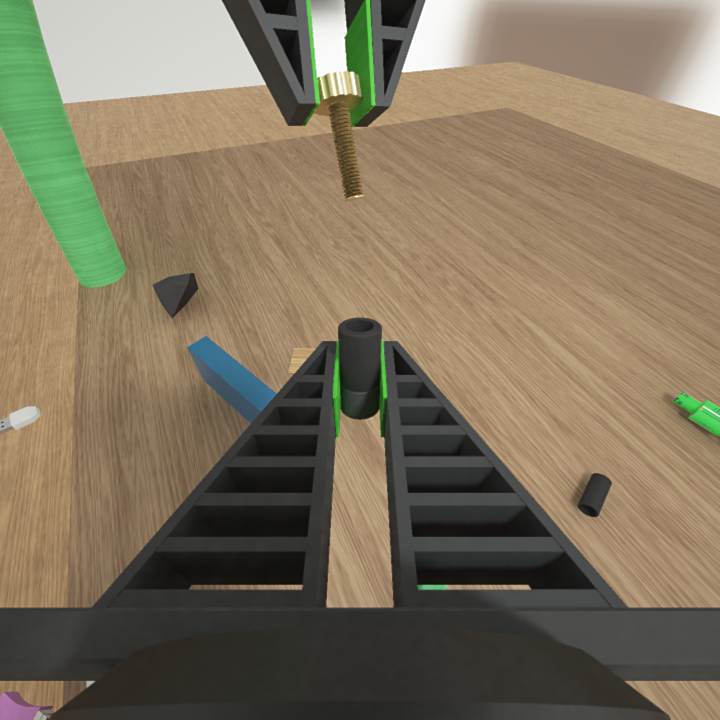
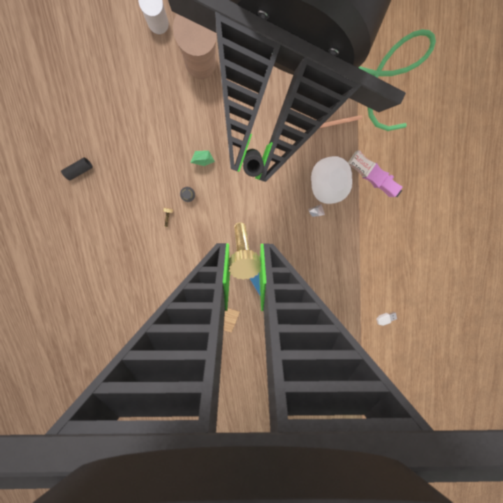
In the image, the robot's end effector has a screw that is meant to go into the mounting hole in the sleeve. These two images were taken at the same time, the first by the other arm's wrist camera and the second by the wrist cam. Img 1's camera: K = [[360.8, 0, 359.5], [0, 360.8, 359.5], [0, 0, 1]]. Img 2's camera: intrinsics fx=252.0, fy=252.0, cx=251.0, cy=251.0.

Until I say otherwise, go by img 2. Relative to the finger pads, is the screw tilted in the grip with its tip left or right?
Left
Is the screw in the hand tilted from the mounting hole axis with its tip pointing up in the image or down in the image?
Up
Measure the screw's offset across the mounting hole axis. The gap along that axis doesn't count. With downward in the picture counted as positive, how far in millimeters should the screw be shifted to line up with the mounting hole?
-20.7 mm
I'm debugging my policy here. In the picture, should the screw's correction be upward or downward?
Upward
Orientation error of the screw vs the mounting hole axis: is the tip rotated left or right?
Left
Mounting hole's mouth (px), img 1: (359, 325)
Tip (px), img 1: (354, 199)
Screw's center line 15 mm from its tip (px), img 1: (342, 131)
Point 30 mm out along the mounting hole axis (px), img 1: (359, 180)
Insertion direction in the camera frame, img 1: [0.00, 0.86, 0.51]
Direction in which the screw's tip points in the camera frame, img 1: [0.19, 0.94, 0.29]
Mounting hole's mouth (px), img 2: (253, 166)
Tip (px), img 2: (239, 226)
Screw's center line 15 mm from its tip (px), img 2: (243, 250)
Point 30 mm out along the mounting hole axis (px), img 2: (255, 181)
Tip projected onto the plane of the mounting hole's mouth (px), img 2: (240, 207)
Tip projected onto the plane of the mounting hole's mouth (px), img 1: (355, 292)
